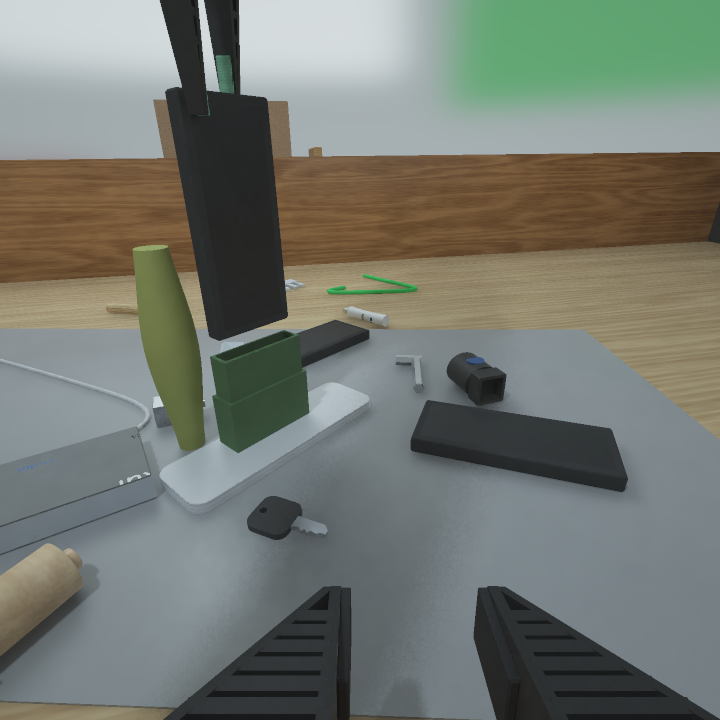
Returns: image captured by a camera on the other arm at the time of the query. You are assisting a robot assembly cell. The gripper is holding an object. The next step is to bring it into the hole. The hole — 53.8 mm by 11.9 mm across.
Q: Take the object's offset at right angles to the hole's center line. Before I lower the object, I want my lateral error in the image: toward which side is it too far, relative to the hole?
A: The left.

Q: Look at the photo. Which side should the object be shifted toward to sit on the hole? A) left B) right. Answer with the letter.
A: B

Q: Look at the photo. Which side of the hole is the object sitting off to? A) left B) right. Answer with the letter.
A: A

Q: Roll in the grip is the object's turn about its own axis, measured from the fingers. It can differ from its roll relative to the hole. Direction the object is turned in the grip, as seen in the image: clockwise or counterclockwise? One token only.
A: clockwise
